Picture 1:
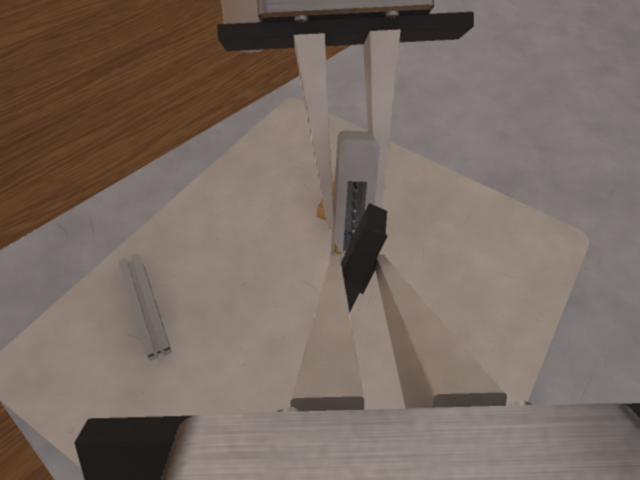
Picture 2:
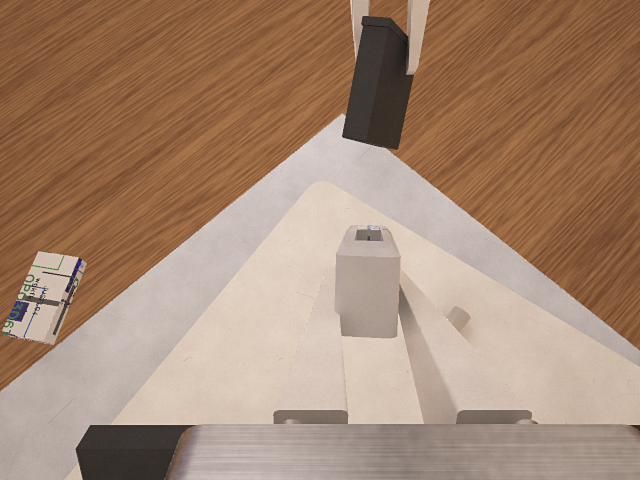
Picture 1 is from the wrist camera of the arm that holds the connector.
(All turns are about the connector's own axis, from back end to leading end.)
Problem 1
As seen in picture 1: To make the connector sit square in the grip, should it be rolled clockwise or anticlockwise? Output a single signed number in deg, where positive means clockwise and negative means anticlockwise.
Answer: -24
